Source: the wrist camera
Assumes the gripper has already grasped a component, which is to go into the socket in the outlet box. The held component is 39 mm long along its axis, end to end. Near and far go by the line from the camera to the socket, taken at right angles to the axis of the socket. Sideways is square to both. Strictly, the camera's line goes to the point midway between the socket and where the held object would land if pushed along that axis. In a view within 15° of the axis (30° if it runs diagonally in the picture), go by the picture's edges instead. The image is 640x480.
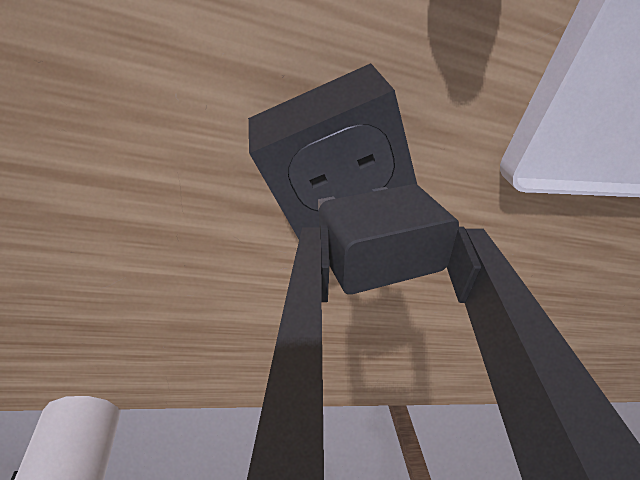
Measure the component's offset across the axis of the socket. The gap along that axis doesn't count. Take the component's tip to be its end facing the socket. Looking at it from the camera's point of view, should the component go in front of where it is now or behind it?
behind

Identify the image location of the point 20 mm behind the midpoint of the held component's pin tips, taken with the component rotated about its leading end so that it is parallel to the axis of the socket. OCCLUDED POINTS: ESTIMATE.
(364, 228)

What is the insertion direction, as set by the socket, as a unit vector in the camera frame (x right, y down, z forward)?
[-0.15, -0.64, 0.75]

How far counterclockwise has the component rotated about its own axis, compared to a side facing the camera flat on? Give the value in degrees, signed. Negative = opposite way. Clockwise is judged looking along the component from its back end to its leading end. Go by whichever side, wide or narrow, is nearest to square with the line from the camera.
-35

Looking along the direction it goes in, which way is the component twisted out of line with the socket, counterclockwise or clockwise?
It's twisted 21° clockwise out of line.

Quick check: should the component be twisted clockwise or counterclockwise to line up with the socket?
counterclockwise

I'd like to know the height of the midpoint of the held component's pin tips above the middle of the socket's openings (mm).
20.8

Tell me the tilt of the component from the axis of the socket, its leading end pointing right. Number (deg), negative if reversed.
-11

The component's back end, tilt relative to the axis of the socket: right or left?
Right

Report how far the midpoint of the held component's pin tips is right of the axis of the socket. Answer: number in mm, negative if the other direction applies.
-0.1

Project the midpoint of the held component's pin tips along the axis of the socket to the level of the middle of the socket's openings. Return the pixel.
(341, 169)

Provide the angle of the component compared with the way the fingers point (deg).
20

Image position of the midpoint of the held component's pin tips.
(352, 196)

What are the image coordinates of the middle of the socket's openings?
(342, 171)
